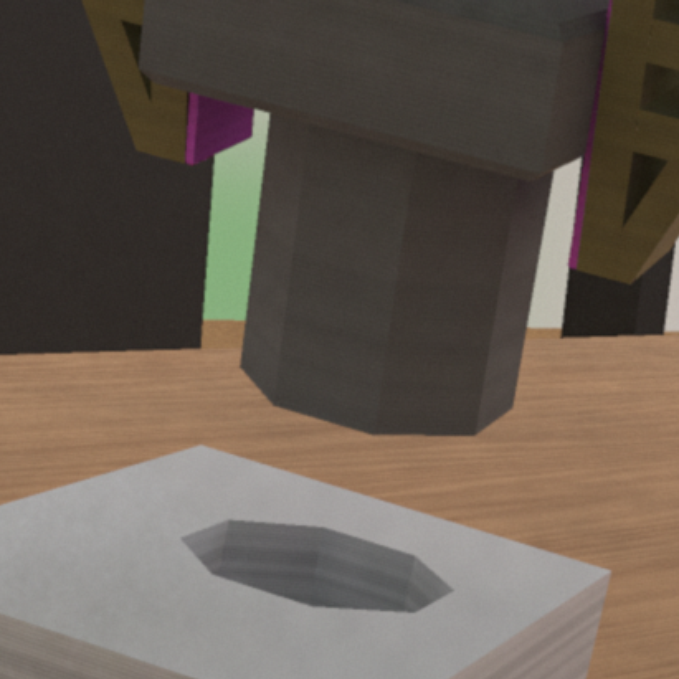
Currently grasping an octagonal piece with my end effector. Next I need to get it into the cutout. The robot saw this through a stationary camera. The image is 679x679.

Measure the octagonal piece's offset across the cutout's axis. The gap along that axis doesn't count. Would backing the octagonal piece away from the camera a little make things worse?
No

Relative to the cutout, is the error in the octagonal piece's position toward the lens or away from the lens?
Toward the lens

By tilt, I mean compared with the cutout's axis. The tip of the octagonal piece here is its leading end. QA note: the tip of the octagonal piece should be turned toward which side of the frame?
Left

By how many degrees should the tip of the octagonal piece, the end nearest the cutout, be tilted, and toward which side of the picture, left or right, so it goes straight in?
3° to the left

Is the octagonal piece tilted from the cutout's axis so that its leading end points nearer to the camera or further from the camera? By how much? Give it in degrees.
further, 7 deg

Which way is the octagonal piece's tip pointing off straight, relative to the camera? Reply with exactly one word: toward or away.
away
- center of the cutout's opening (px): (318, 564)
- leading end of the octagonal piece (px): (377, 387)
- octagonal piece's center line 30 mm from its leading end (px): (427, 46)
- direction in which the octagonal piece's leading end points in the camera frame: [-0.18, 0.89, 0.41]
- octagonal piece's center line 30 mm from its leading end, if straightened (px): (445, 44)
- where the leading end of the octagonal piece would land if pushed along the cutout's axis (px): (339, 580)
